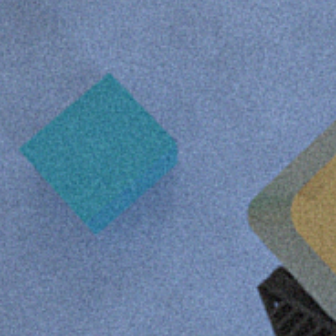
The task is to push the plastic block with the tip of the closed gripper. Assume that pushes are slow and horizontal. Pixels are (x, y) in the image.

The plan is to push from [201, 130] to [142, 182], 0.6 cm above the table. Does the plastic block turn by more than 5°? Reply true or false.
true
